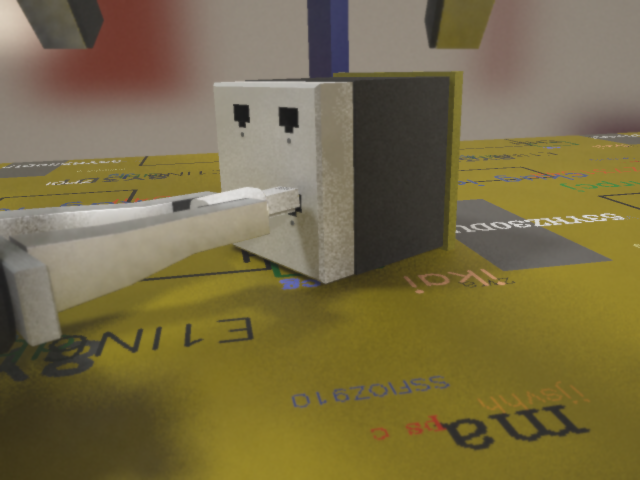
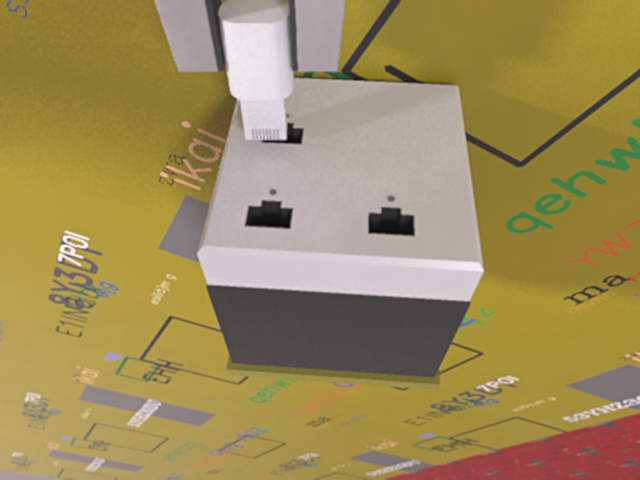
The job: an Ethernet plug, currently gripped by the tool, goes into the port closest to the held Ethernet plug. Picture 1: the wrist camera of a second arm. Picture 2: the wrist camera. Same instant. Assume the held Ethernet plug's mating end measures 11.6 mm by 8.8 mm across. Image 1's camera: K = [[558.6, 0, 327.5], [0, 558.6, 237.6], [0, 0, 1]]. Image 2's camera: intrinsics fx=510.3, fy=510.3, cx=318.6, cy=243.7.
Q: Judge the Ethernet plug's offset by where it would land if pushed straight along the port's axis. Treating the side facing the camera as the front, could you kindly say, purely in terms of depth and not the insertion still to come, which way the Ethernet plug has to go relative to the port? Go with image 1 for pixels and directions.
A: Toward the back
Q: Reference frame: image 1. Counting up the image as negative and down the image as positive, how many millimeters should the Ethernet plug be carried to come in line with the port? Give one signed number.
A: +2.1 mm
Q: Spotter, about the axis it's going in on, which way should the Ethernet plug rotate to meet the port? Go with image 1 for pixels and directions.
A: Clockwise
